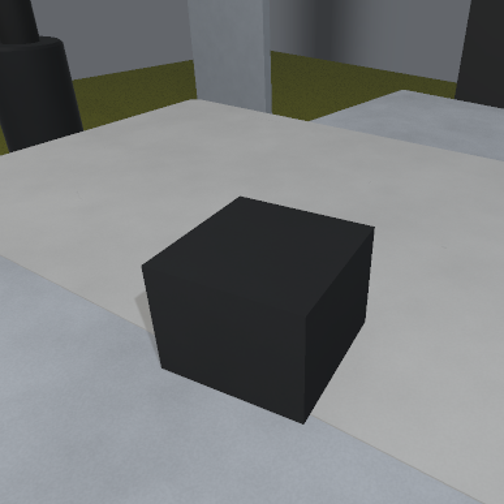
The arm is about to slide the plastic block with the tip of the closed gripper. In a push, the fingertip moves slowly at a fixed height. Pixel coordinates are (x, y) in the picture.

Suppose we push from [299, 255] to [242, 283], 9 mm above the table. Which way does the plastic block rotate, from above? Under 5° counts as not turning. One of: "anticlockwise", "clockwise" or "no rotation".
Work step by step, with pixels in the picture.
In the picture, it goes mostly left.
The center of mass is at [268, 297]. Projected to the push's height, it's at [269, 324].
The push's line passes above the center of mass.
Pushing left, above the center of mass, turns it counterclockwise.
Answer: anticlockwise
